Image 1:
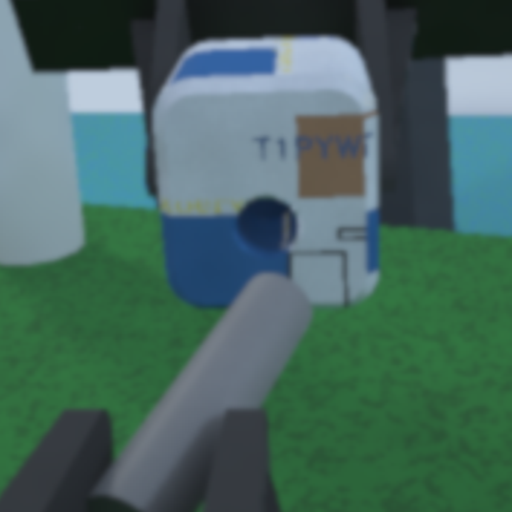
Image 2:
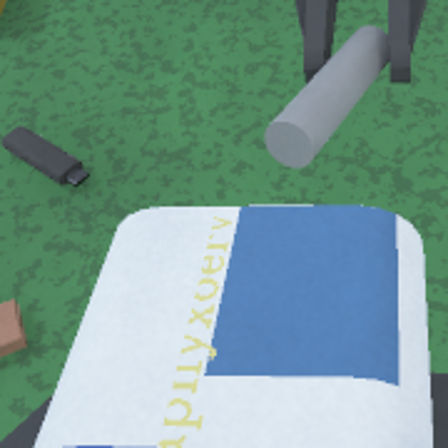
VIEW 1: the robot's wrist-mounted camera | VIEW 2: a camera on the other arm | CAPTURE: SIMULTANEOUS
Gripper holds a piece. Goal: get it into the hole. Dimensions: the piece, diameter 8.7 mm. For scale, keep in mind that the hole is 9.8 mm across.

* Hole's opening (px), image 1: [266, 227]
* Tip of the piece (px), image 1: [278, 304]
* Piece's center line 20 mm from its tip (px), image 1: [203, 416]
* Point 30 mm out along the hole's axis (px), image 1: [257, 329]
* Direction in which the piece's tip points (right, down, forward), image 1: [0.43, -0.36, 0.83]
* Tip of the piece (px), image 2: [288, 145]
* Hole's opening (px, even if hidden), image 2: [287, 327]
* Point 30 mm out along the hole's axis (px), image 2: [307, 166]
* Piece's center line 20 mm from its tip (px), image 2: [340, 83]
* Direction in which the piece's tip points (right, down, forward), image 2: [-0.41, 0.50, -0.76]
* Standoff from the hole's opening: 31 mm
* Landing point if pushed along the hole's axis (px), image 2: [262, 309]
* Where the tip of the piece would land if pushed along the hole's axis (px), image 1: [282, 204]
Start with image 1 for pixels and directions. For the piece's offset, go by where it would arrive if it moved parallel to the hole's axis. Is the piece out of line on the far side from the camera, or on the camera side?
On the camera side, 4 mm.
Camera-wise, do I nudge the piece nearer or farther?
farther
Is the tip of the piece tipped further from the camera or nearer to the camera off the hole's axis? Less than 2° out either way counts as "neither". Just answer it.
Nearer
